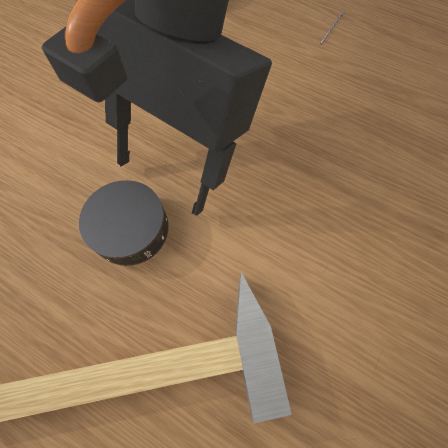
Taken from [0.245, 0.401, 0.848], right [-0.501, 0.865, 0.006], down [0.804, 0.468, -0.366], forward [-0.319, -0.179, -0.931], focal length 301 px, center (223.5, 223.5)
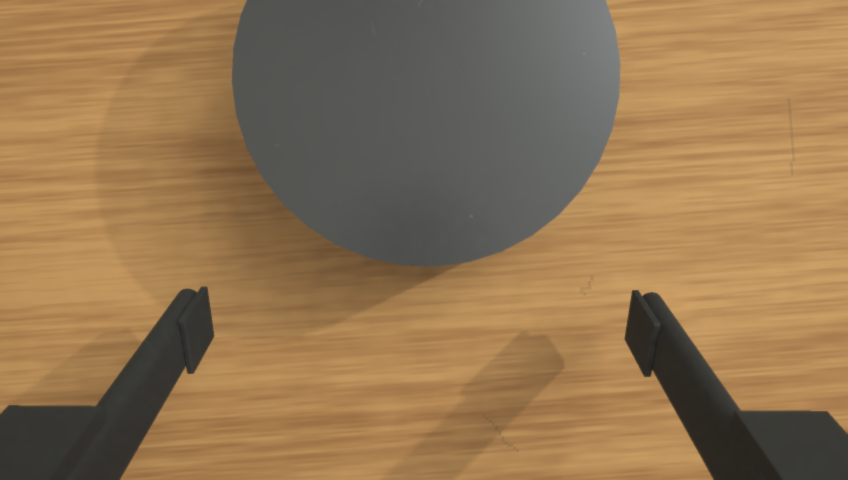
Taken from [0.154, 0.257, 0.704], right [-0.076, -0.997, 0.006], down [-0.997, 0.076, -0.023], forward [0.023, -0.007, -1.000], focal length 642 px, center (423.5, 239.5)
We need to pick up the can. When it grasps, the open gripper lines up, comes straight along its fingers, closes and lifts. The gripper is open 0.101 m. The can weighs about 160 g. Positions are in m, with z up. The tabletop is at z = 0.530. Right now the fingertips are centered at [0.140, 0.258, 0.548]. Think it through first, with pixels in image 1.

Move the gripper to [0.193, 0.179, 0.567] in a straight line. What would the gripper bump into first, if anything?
Path of the gripper's tip: [159, 186] to [65, 183]
Height above the table: 0.018 m to 0.037 m
After 0.030 m, a finger hits the can at [163, 212].
Answer: The can
